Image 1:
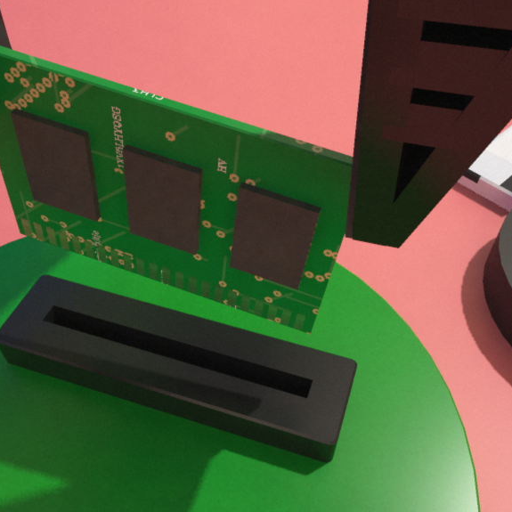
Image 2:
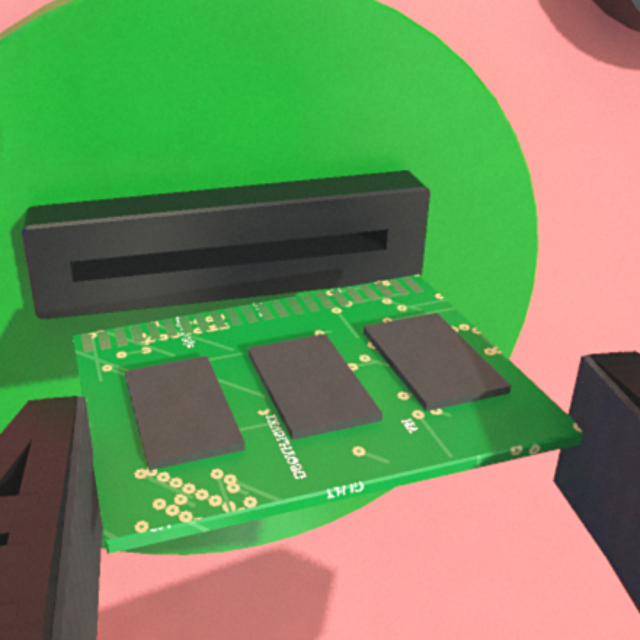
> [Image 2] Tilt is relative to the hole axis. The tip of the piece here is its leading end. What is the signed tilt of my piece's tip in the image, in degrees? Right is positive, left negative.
-7°

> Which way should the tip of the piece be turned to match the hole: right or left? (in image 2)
Right

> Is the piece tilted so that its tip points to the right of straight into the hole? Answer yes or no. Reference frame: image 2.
no

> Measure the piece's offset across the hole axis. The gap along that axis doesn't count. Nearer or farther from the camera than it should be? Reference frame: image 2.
nearer
